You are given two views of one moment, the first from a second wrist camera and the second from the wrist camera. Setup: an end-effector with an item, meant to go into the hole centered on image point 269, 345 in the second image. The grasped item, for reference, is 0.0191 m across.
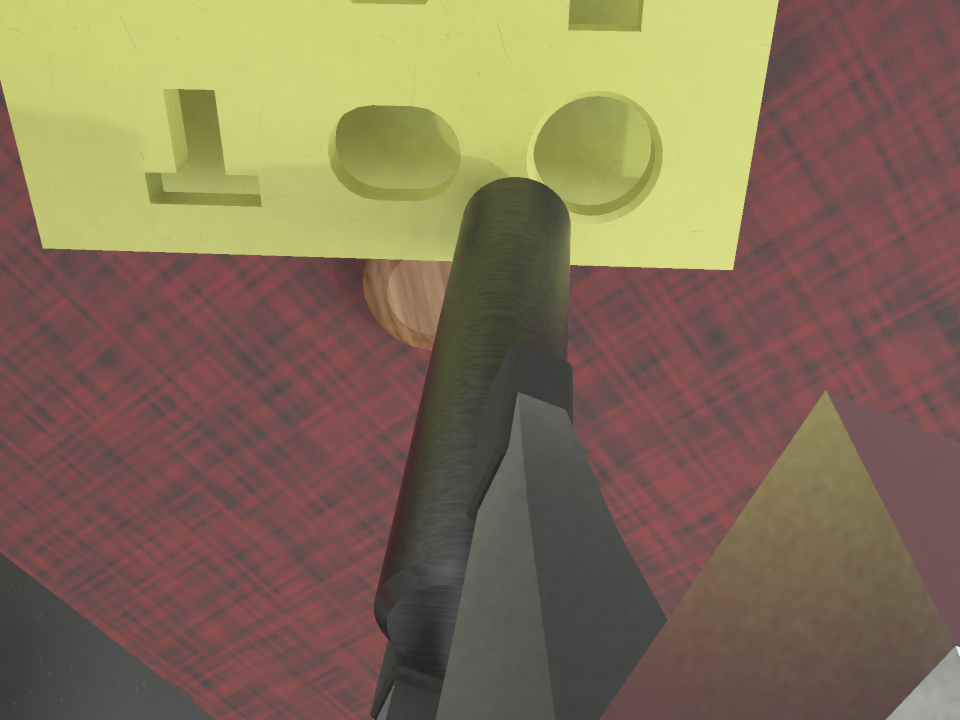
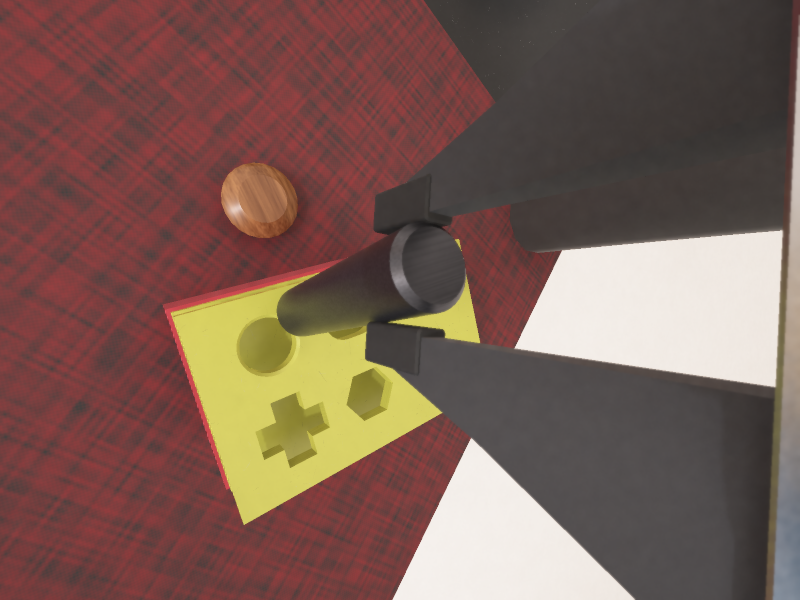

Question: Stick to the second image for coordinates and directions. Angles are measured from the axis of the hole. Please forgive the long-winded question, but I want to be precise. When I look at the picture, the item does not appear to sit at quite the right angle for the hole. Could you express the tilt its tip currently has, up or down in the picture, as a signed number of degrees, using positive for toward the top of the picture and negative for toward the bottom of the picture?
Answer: -9°
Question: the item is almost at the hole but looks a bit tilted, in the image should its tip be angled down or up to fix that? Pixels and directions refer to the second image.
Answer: its tip should be angled up.
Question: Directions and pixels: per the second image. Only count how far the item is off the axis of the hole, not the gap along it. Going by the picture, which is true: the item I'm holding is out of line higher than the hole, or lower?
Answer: higher
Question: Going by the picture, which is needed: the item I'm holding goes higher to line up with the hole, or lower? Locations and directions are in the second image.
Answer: lower
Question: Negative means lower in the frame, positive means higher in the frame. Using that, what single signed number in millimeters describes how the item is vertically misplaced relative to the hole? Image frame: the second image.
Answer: +15.6 mm
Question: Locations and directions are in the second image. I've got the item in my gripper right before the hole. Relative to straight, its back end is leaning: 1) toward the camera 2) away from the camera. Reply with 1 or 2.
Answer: 1
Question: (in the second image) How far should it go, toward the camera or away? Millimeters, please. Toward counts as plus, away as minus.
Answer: +5.4 mm
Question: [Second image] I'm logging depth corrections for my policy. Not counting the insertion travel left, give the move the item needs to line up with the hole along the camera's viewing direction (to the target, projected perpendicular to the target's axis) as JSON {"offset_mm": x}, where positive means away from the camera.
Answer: {"offset_mm": -5.4}
